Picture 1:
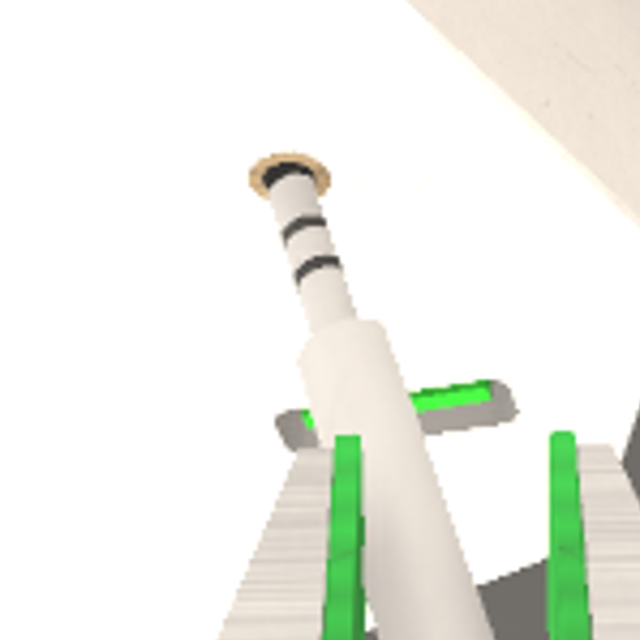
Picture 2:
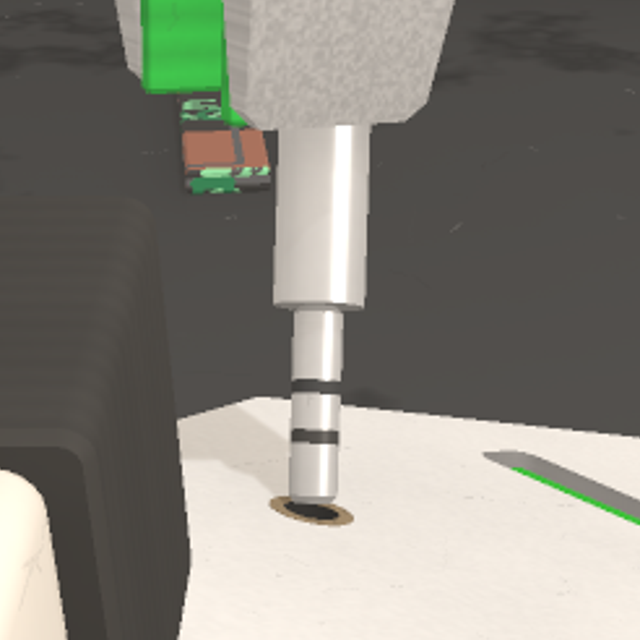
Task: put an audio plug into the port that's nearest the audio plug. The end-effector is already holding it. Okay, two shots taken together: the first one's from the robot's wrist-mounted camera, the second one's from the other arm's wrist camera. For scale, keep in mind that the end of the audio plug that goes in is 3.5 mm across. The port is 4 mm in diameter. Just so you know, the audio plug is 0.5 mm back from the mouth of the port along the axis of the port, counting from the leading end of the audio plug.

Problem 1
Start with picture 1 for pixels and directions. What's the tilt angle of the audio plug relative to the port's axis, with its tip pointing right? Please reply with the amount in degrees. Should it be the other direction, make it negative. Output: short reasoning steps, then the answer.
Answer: Tip at (289, 184)
30 mm back along its center line: (415, 574)
If it were straight, that would be at (256, 601)
The difference has a component of 156.8 px right
At about 16.26 px/mm, that's 156.8 / 16.26 = 9.6 mm
Its tail end leans asin(9.6 / 30) = 19° that way, so its tip points left
=> -19
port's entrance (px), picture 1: (289, 178)
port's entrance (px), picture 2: (311, 510)
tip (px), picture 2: (312, 503)
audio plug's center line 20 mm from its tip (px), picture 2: (321, 222)
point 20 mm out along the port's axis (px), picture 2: (367, 235)
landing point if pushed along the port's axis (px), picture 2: (311, 510)
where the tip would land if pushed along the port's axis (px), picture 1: (289, 178)

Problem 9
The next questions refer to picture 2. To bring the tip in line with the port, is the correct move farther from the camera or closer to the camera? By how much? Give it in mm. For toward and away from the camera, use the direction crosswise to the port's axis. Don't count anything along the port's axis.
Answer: 0.0 mm
